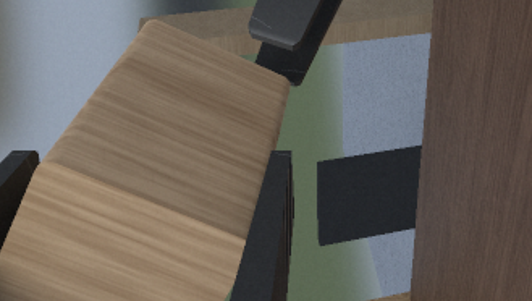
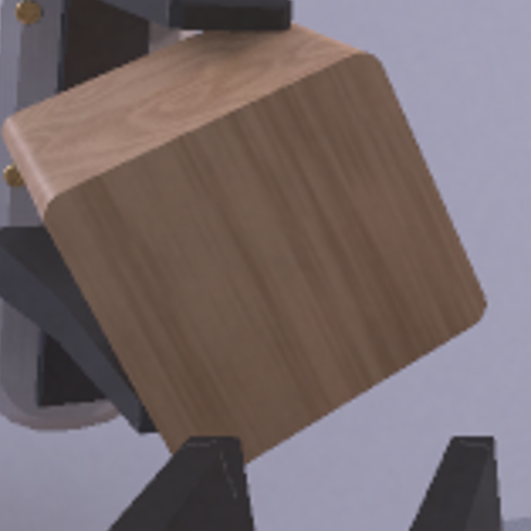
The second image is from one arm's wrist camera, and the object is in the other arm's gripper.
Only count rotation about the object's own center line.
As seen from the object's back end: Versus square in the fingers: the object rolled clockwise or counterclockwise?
Clockwise

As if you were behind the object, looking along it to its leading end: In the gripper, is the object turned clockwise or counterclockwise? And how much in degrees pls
27.6° clockwise

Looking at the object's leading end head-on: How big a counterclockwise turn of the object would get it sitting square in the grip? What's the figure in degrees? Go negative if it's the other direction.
-27.6

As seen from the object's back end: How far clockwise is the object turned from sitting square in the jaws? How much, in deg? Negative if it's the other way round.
27.6
